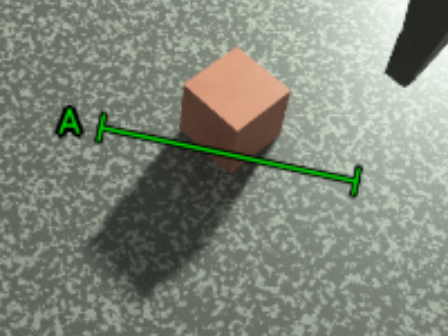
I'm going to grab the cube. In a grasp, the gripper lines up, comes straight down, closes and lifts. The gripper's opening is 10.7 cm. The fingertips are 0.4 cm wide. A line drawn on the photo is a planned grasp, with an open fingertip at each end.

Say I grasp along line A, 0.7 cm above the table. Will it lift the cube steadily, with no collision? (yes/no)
no
